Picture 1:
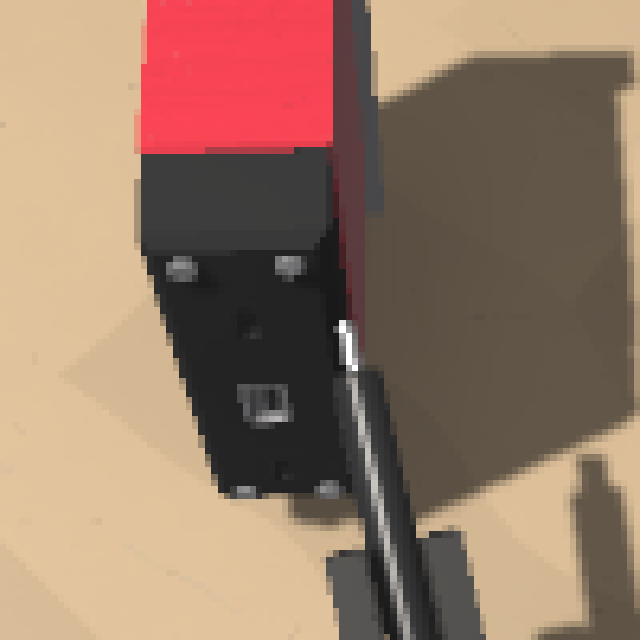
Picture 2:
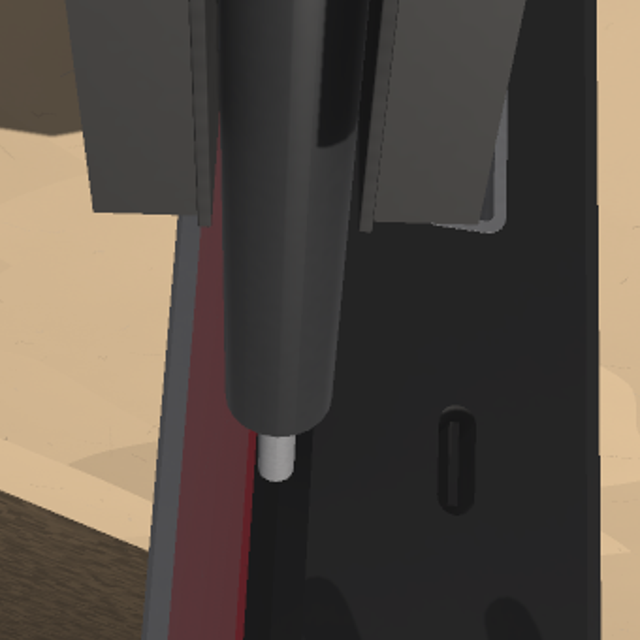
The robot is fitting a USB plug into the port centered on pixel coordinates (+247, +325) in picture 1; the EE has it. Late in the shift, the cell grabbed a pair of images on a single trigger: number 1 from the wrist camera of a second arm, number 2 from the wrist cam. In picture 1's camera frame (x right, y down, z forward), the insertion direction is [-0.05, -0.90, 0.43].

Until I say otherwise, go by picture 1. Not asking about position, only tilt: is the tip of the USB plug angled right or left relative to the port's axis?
Left

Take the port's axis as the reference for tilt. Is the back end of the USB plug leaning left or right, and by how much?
Right, 12°

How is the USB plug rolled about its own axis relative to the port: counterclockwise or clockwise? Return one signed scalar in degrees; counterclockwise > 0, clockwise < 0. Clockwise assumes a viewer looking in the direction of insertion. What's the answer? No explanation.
0

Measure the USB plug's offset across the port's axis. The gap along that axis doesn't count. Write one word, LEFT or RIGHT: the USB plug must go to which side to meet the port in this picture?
LEFT

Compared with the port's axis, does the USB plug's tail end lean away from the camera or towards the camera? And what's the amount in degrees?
Away, 13 deg

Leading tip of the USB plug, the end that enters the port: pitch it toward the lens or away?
Away
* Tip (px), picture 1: (346, 328)
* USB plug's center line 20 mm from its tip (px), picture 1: (375, 469)
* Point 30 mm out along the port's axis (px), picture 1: (243, 528)
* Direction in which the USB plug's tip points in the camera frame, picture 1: [-0.22, -0.96, 0.19]
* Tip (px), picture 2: (277, 435)
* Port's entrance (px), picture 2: (456, 459)
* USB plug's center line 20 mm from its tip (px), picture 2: (284, 236)
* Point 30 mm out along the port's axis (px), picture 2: (638, 266)
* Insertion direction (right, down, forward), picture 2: [-0.17, 0.25, 0.95]
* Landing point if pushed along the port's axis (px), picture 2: (274, 440)
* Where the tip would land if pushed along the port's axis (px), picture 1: (346, 321)
